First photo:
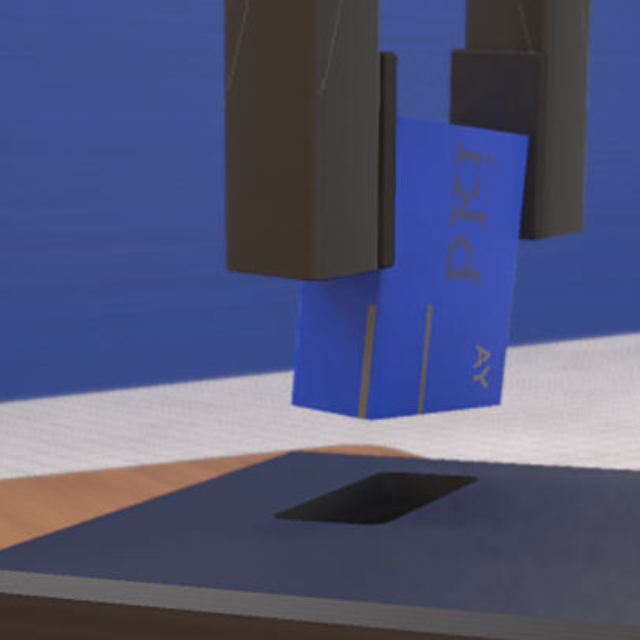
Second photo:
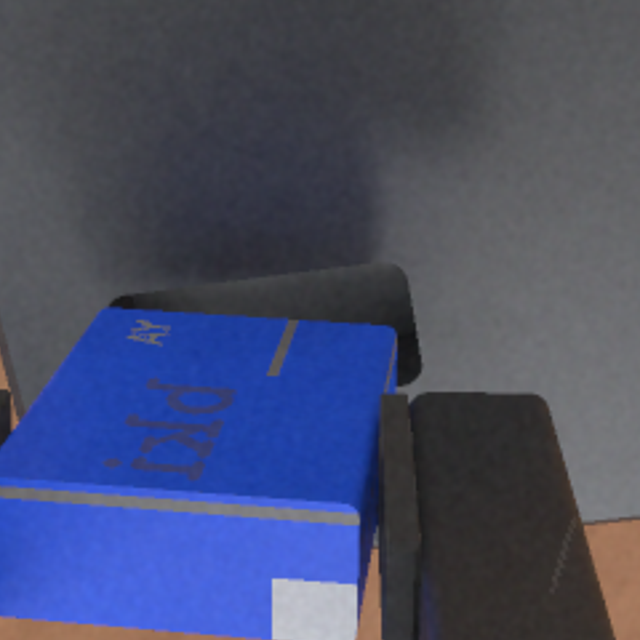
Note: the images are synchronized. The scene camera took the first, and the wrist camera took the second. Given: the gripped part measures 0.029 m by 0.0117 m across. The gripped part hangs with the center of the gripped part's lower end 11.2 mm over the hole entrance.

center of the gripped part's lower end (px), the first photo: (400, 405)
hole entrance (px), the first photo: (382, 496)
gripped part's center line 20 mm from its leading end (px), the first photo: (416, 238)
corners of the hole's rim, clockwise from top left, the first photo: (265, 518), (382, 470), (485, 477), (380, 526)
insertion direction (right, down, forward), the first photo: [0.01, 0.99, 0.11]
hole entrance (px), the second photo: (263, 341)
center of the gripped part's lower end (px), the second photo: (245, 373)
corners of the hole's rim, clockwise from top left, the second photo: (101, 298), (404, 258), (425, 383), (130, 419)
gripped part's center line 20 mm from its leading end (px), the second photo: (202, 473)
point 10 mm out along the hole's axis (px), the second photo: (253, 390)
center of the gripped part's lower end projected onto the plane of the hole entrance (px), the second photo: (258, 319)
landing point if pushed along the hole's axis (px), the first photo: (402, 497)
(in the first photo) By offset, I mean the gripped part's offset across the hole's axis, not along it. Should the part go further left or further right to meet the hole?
left
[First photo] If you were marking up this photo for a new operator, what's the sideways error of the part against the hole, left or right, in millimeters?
Right, 2.4 mm
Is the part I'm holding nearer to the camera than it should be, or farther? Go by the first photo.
It's nearer than it should be.
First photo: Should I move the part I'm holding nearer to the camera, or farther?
I should move it farther.
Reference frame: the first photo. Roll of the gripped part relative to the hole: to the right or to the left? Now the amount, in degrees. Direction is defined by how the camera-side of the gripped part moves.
left, 10°
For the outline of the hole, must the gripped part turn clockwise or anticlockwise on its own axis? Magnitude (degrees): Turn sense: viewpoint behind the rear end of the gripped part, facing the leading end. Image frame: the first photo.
anticlockwise, 10°
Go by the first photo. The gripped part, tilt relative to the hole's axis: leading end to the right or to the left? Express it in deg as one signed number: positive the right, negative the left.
-6
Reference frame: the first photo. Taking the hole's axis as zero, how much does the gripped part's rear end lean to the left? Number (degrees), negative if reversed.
-6
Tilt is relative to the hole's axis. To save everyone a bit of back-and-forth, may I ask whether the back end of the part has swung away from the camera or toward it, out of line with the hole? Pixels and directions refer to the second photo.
Toward
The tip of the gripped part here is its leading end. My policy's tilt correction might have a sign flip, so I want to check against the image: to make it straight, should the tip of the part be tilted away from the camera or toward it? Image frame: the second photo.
The tip should be tilted toward the camera.
